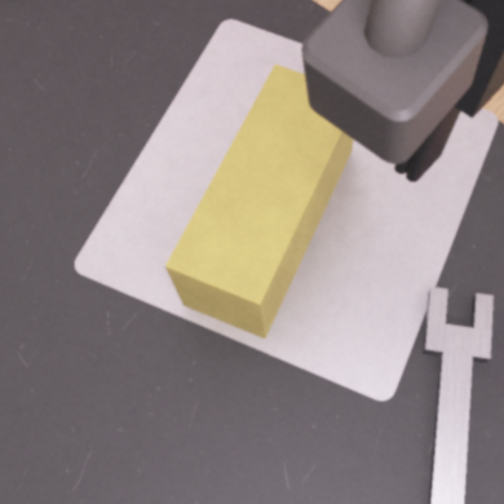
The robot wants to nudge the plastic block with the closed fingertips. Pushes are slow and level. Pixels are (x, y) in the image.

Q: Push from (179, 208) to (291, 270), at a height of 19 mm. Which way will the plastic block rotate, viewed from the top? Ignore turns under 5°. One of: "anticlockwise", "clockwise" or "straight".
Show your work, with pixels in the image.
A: In the image, it goes mostly right.
The center of mass is at (270, 201). Projected to the push's height, it's at (271, 213).
The push's line passes below the center of mass.
Pushing right, below the center of mass, turns it counterclockwise.
Answer: anticlockwise
